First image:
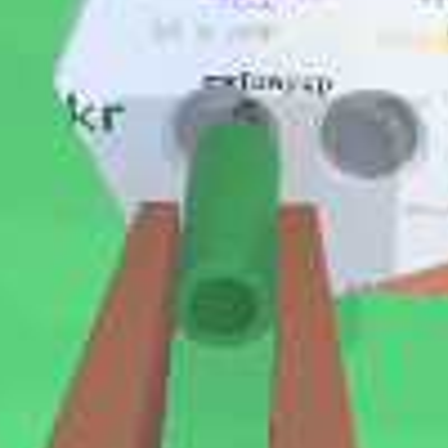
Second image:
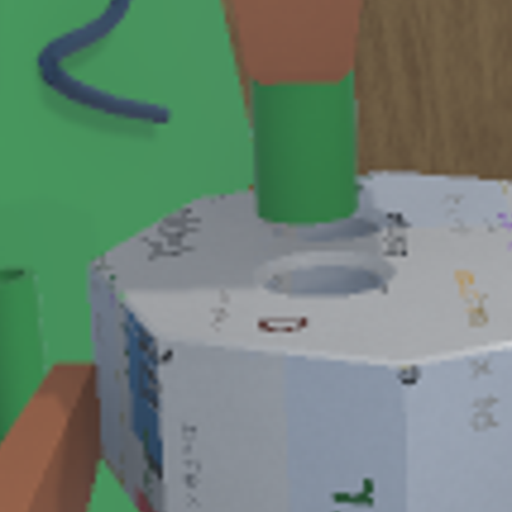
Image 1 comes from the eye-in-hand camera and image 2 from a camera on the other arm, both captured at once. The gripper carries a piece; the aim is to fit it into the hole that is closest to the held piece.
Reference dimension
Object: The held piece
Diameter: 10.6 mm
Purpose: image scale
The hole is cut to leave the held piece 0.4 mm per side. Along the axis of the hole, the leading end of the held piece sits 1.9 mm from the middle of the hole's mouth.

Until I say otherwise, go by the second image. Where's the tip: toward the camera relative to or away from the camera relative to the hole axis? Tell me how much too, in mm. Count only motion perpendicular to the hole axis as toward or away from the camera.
toward, 1.7 mm
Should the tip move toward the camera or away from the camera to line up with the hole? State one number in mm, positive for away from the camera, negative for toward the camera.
+1.7
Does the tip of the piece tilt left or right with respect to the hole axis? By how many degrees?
0.0°
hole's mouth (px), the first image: (220,137)
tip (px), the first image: (235,161)
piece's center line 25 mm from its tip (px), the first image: (224,291)
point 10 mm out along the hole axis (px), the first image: (216,184)
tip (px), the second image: (306,209)
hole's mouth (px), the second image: (326,221)
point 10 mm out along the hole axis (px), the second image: (323,129)
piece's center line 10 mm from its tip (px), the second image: (303,116)
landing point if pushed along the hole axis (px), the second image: (307,226)
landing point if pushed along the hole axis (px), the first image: (236,152)
